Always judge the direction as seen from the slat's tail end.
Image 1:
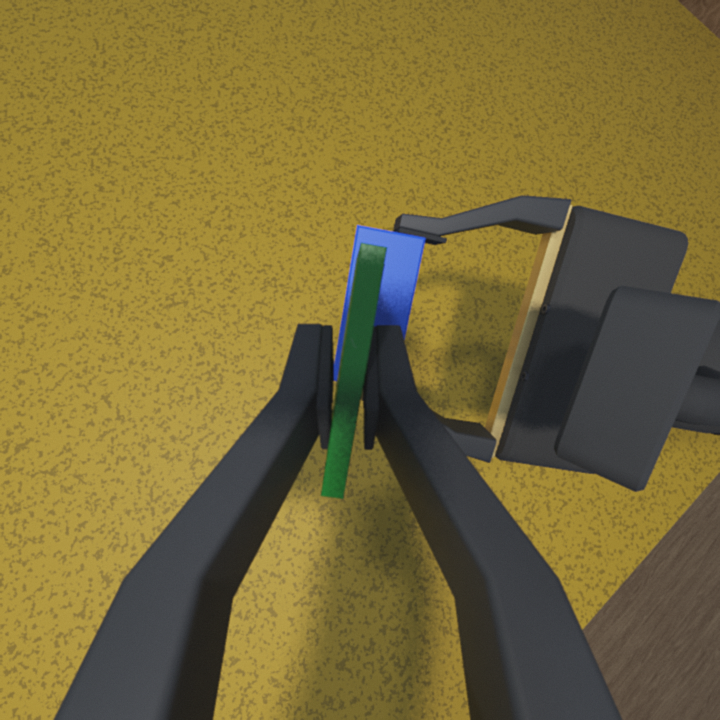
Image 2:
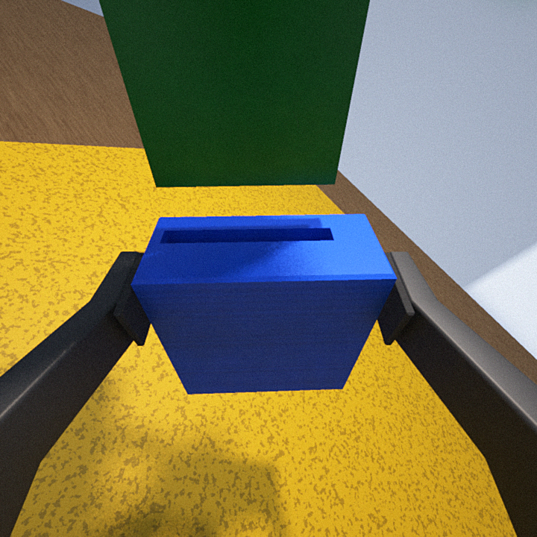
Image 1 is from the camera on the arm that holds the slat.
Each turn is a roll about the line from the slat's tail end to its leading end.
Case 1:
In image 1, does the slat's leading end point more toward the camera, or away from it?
away
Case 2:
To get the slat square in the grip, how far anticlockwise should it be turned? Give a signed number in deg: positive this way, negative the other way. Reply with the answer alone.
8
